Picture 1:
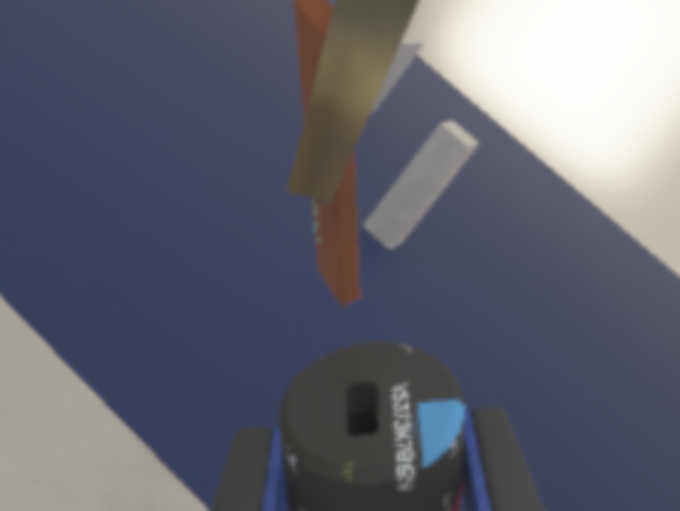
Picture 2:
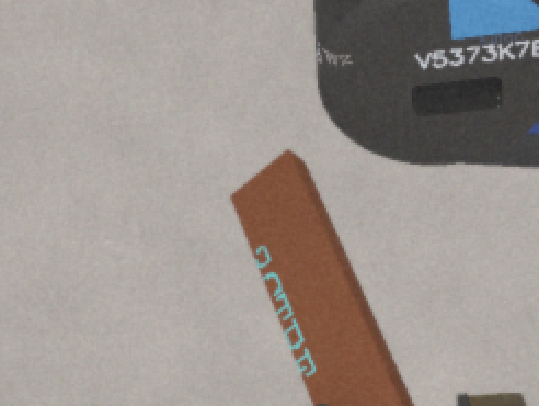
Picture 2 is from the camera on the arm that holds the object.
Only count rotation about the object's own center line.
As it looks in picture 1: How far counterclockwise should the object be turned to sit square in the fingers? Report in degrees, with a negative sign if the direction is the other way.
-31
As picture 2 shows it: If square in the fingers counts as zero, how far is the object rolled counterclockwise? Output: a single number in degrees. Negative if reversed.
+31
